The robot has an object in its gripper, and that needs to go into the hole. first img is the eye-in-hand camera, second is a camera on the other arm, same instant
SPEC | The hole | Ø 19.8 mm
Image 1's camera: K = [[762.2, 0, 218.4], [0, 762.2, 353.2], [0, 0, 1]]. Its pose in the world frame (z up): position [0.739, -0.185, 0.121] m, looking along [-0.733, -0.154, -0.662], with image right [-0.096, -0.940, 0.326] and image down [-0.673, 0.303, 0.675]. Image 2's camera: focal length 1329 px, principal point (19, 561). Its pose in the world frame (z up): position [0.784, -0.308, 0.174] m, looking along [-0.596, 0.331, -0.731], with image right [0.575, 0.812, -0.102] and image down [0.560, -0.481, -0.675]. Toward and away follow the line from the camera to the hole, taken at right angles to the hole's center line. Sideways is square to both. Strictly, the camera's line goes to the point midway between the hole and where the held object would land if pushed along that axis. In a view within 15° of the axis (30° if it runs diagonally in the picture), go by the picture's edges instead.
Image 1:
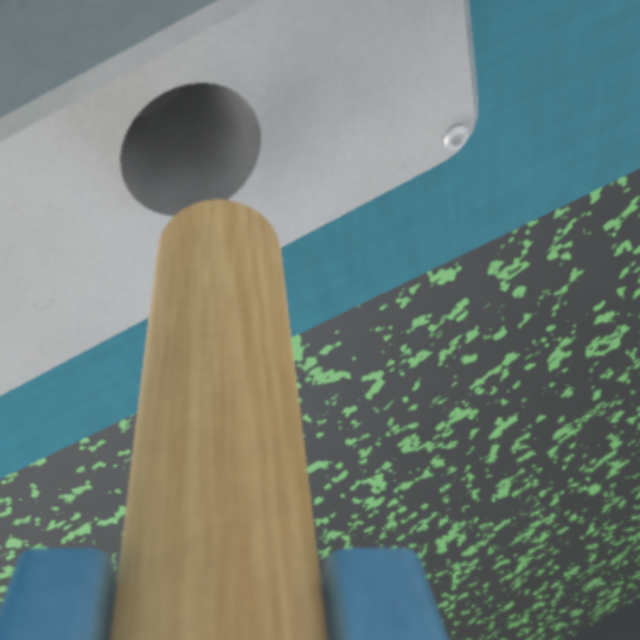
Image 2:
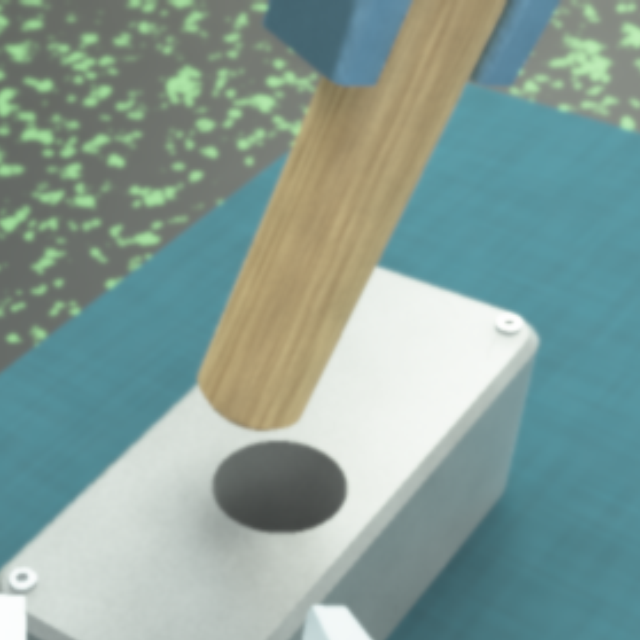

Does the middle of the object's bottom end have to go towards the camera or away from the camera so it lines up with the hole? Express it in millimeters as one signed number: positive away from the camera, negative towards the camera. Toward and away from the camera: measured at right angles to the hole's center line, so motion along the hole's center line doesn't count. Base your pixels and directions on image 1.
-7.7
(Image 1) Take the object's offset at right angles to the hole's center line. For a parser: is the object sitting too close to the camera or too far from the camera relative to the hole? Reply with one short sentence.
It is too far from the camera.
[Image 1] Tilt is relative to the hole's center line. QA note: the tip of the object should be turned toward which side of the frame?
Left
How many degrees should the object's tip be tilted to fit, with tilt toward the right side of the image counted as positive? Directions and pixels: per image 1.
-14.4°
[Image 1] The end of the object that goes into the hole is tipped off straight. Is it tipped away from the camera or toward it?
away
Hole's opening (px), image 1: (192, 153)
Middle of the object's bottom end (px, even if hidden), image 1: (218, 247)
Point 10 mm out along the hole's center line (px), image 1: (216, 193)
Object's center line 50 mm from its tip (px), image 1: (218, 565)
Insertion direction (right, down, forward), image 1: [-0.33, -0.67, 0.66]
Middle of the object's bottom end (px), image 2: (245, 404)
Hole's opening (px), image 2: (279, 485)
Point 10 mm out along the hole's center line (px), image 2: (282, 435)
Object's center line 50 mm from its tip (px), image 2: (391, 82)
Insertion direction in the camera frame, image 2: [0.10, 0.67, 0.73]
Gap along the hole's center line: 10.1 mm
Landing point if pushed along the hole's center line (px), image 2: (244, 455)
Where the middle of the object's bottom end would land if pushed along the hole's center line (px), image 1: (195, 205)
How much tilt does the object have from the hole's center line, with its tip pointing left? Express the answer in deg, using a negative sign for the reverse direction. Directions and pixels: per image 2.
18.9
